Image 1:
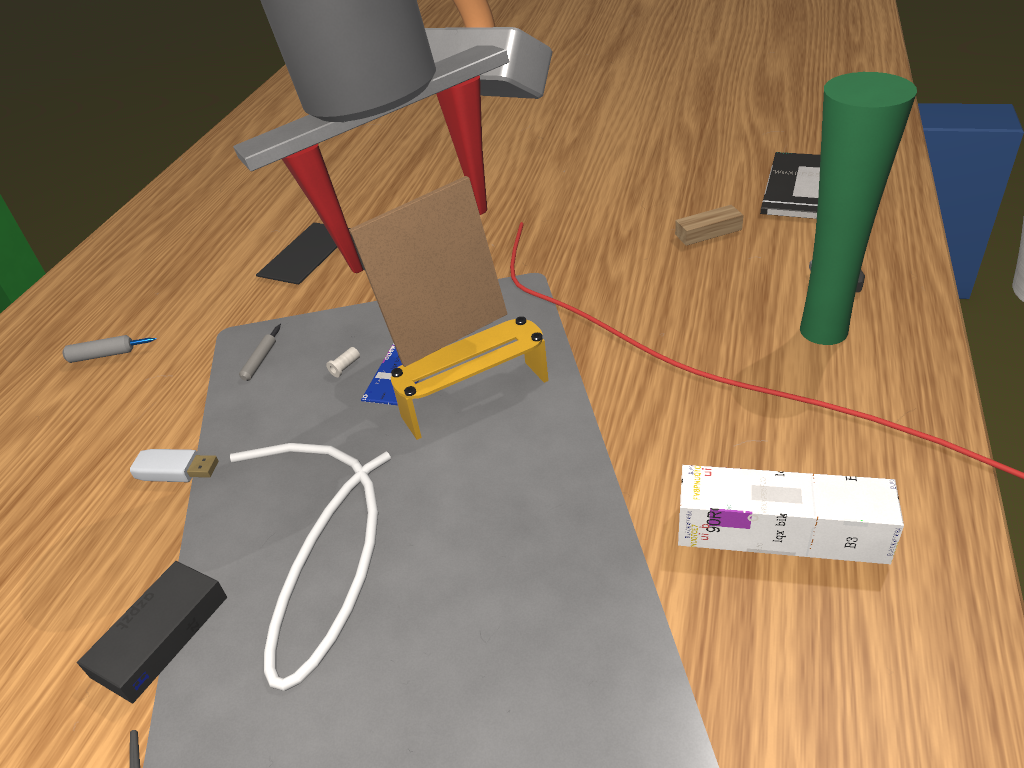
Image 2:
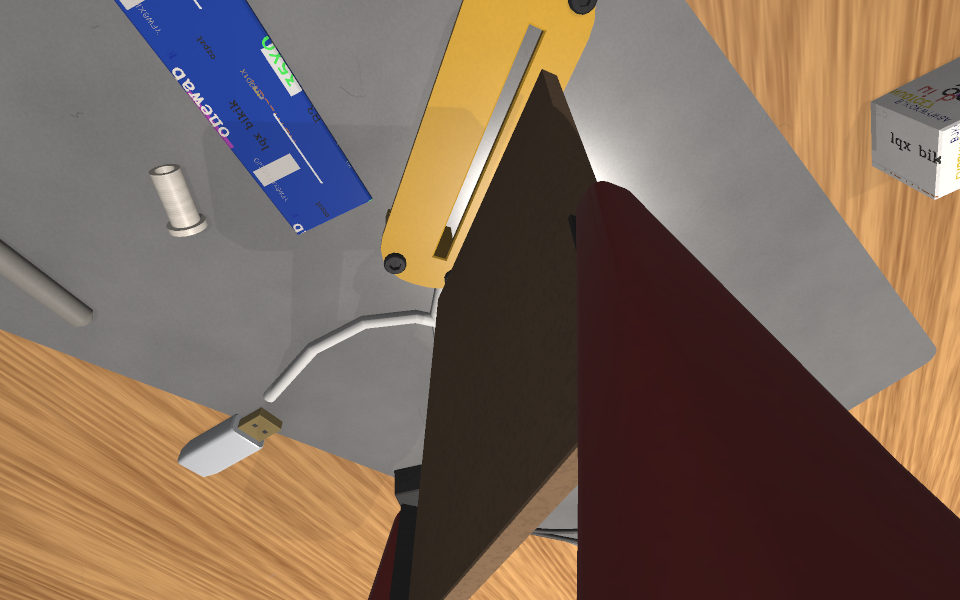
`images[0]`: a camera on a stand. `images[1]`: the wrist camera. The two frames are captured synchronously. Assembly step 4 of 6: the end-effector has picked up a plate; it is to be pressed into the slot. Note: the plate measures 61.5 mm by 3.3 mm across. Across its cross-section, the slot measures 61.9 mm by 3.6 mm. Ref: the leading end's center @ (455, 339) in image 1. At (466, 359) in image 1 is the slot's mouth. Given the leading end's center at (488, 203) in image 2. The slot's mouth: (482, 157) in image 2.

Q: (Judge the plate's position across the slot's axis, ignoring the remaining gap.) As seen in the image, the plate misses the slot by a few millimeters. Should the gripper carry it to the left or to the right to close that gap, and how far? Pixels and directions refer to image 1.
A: To the right, 3.8 mm
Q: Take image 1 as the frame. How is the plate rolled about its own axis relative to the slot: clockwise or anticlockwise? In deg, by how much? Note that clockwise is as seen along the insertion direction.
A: anticlockwise, 1°
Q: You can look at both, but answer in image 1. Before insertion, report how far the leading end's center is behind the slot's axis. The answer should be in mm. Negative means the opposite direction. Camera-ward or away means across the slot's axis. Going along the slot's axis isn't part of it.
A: -2.3
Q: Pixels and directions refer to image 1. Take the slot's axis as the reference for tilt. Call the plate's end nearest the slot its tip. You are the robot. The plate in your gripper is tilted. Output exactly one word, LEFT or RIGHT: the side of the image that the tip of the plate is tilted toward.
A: RIGHT
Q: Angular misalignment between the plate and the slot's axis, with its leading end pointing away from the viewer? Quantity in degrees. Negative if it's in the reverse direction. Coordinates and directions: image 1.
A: -4
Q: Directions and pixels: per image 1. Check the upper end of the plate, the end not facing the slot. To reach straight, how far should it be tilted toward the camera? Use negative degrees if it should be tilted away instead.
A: 4°
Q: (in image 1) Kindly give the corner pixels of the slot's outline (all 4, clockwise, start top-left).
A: (412, 379), (515, 336), (518, 339), (415, 383)
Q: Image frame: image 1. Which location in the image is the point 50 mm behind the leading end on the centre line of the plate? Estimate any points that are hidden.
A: (427, 256)
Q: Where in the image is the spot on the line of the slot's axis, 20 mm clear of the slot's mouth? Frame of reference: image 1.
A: (461, 329)
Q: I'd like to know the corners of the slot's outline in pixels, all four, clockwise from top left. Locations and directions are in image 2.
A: (529, 24), (544, 31), (445, 259), (433, 256)
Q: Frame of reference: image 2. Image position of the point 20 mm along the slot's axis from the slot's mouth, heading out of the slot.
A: (494, 192)
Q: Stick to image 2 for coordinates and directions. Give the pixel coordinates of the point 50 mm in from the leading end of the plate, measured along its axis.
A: (492, 363)
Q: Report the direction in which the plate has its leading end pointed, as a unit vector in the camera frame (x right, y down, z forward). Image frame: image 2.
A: [0.00, -0.64, 0.77]
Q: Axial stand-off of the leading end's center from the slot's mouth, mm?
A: 16.4 mm
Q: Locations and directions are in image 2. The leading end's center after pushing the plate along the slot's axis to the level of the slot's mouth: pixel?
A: (478, 174)
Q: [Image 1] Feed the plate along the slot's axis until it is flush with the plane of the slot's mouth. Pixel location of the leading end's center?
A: (460, 363)
